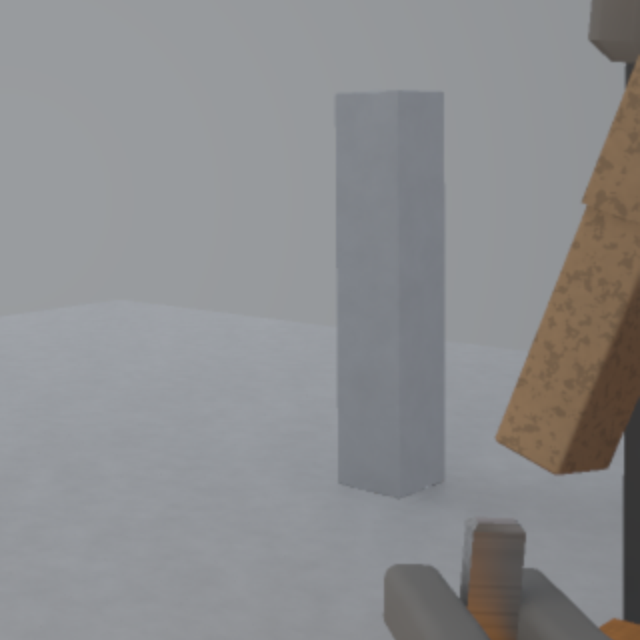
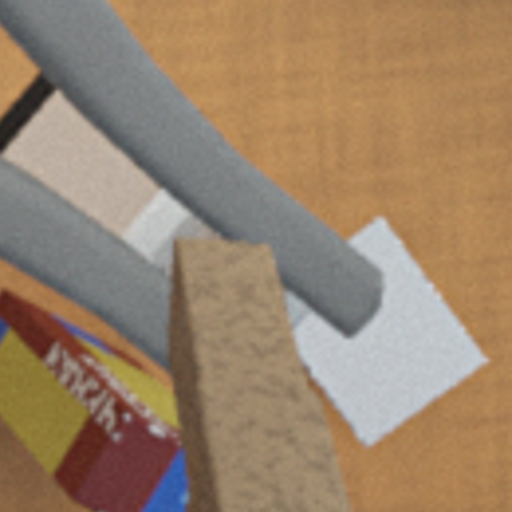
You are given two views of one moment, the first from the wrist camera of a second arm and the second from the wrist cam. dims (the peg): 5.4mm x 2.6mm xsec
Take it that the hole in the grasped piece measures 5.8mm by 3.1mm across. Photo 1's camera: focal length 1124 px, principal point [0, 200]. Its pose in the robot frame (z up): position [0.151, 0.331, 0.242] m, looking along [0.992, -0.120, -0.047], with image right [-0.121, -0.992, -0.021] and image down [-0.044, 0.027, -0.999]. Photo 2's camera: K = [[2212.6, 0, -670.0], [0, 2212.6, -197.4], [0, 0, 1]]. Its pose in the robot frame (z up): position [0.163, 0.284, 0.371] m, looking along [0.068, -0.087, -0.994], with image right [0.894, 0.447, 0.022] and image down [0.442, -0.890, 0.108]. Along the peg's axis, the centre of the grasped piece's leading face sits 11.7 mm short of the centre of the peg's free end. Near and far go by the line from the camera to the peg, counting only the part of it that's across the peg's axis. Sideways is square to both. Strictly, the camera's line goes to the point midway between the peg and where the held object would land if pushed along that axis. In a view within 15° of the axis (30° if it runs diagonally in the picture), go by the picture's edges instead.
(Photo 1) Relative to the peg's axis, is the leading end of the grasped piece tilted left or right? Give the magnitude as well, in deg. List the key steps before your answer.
Leading end at [550, 455]
20 mm back along its center line: [629, 263]
If it were straight, that would be at [569, 254]
The difference has a component of 61.9 px right
At about 12.26 px/mm, that's 61.9 / 12.26 = 5.0 mm
Its back end leans asin(5.0 / 20) = 14° that way, so its leading end points left
Answer: Left, 14°

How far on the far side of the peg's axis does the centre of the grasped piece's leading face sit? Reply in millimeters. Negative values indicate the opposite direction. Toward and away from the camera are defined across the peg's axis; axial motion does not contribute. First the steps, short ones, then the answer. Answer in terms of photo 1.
Photo 1: leading end at [550, 455], peg at [496, 520]
Photo 2: leading end at [218, 298], peg at [279, 326]
Let g be the gap along the axis, d the offset away from photo 1's camera, and s the offset to the right in photo 1
s ≈ 4.4 mm
In photo 1 it looks 6.9 mm out along the axis: 0.9 g + 0.43 d - 0.01 s = 6.9
In photo 2 it looks -4.4 mm out along the axis: 0.37 g + 0.87 d - 0.32 s = -4.4
Solving: g = 11.7 mm, d = -8.4 mm
Answer: -8.4

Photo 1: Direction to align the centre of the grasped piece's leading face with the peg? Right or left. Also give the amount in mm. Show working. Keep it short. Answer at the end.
Leading end at [550, 455], peg at [496, 520]
Gap along the axis ≈ 11.7 mm
Pushed straight on, it lands at [540, 566]
Its miss has a component of 48.4 px right
Scale that way ≈ 10.9 px/mm
Offset = 48.4 / 10.9 = 4.4 mm
Answer: Left, 4.4 mm

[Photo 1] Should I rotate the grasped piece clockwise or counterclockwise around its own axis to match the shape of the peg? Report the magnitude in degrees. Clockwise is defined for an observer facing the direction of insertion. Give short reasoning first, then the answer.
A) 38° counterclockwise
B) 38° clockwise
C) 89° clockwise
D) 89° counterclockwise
Across its leading end, its midline runs from [519, 438] to [583, 474]
Matched to the peg, that would run from [537, 440] to [564, 471]
So it's rolled about 38° counterclockwise
Answer: B
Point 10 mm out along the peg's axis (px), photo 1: [503, 432]
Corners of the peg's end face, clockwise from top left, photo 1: [474, 517], [513, 518], [518, 524], [478, 523]
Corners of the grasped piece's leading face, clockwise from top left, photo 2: [173, 234], [271, 243], [262, 361], [166, 351]
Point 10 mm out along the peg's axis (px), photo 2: [320, 361]
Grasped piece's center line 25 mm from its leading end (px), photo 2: [253, 466]
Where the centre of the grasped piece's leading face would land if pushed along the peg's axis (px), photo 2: [176, 261]
